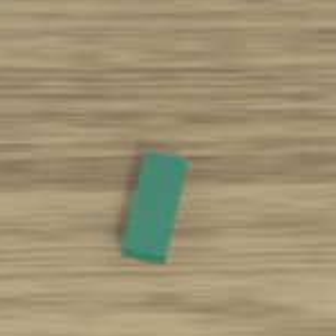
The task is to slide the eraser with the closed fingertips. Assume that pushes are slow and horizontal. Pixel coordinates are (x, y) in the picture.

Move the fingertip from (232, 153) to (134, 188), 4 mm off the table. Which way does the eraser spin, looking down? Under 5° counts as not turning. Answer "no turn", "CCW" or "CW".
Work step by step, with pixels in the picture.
In the picture, it goes mostly left.
The center of mass is at (155, 207).
The push's line passes above the center of mass.
Pushing left, above the center of mass, turns it counterclockwise.
Answer: CCW
